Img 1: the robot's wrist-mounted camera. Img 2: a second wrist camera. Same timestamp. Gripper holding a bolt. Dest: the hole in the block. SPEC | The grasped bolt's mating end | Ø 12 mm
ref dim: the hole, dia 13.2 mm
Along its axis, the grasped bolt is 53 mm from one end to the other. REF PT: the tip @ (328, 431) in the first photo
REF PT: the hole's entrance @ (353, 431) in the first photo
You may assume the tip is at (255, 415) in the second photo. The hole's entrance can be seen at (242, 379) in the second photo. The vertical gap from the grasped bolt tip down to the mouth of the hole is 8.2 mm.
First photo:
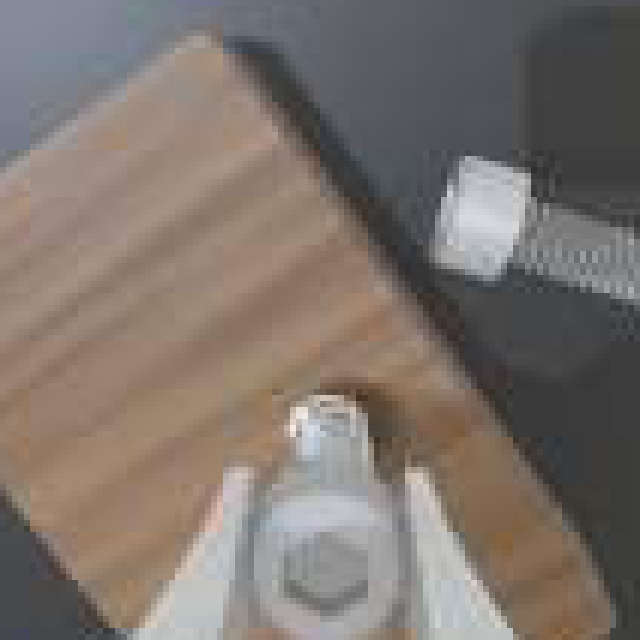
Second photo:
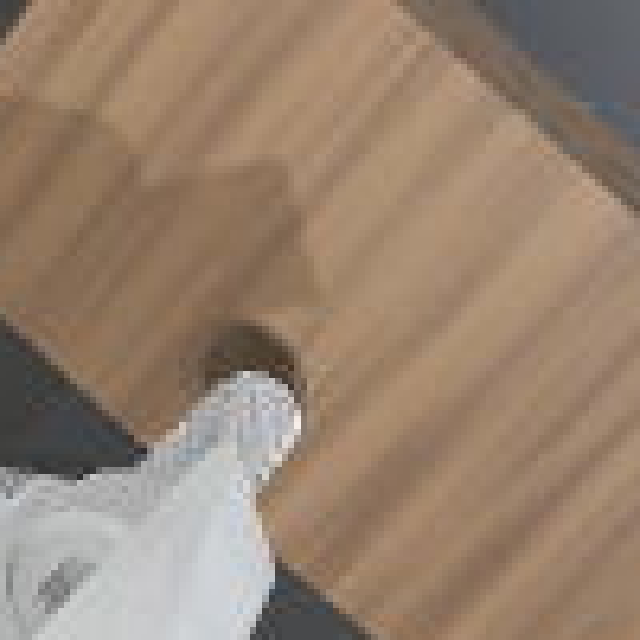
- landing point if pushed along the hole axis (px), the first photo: (328, 416)
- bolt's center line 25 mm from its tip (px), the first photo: (327, 489)
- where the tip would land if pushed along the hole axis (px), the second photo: (273, 392)
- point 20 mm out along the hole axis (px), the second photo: (192, 437)
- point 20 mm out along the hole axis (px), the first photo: (354, 472)
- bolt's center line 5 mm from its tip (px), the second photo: (243, 429)
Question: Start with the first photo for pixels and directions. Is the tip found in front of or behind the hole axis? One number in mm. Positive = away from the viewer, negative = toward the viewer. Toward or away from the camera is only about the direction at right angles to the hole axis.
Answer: -2.5
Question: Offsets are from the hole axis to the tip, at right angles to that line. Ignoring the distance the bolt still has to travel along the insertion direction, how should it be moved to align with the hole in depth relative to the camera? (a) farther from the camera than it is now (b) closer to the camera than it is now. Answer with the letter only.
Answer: a
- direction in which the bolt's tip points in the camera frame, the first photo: [0.01, -0.24, 0.97]
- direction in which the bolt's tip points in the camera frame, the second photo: [0.06, -0.24, 0.97]
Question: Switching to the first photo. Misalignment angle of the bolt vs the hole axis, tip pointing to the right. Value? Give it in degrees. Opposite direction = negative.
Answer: 0.1
